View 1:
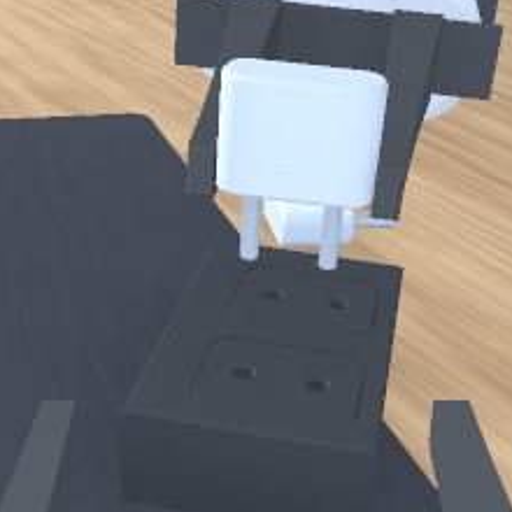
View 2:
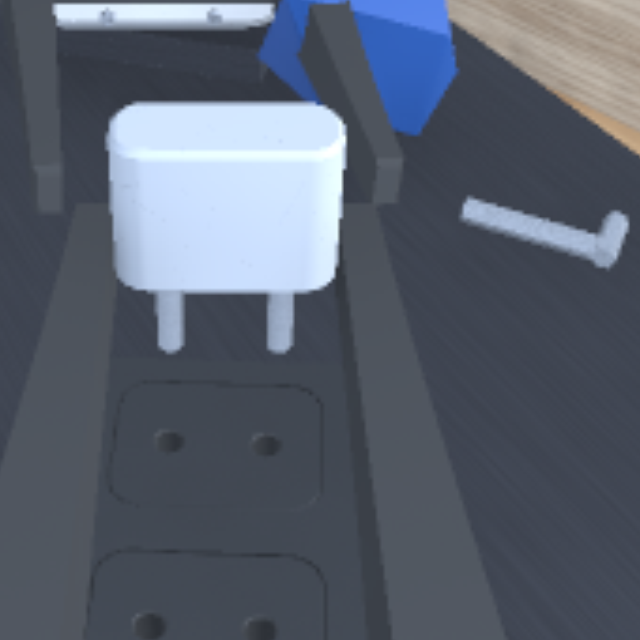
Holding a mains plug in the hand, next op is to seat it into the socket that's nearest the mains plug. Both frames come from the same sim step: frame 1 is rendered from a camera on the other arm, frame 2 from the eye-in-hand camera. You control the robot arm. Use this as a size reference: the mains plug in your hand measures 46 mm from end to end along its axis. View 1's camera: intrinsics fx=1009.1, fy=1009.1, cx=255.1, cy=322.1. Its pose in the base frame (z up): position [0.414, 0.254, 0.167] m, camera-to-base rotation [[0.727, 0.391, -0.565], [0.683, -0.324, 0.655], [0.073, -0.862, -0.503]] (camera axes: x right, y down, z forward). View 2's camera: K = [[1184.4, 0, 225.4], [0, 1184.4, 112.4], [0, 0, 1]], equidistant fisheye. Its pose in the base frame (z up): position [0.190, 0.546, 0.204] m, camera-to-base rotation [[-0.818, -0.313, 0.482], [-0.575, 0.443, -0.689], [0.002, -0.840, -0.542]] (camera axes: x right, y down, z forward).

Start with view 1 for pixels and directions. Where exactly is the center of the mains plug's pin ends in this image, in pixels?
(287, 262)

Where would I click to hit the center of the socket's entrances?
(280, 378)

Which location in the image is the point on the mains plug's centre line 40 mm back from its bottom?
(302, 100)

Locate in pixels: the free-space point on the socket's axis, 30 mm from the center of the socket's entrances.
(291, 273)

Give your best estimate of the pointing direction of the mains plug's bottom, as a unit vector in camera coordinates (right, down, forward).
[-0.07, 0.86, 0.50]

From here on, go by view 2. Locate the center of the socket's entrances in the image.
(217, 443)

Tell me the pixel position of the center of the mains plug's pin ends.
(225, 345)

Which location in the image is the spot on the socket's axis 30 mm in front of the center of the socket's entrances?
(217, 332)

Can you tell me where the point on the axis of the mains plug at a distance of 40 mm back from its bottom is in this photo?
(226, 159)

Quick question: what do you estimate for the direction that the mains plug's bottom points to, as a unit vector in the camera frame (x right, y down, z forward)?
[-0.01, 0.84, 0.54]

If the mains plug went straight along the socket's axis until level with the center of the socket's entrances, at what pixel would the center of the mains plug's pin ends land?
(224, 458)

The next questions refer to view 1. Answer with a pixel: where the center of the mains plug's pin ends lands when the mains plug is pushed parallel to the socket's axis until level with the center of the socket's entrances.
(276, 369)

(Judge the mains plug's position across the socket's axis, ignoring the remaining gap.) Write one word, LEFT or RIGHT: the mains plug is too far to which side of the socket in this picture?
LEFT

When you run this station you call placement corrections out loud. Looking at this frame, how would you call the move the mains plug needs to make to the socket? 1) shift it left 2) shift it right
2

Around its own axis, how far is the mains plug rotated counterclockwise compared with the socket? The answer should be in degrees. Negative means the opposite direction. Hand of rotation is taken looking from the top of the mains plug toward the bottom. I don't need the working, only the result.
3

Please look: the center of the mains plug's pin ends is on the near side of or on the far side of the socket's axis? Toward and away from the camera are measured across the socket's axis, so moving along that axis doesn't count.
Far side

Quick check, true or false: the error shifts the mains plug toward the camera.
False
